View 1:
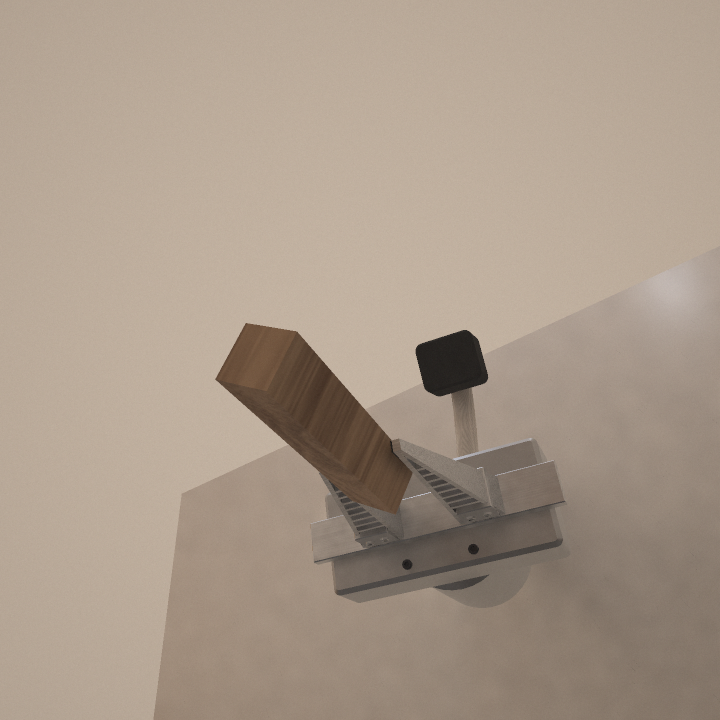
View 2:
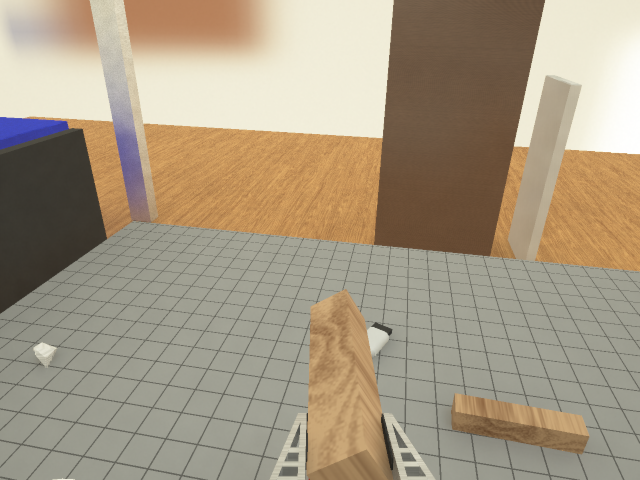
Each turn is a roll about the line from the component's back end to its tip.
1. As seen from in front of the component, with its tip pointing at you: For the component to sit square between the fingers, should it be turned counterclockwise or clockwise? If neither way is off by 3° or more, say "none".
counterclockwise
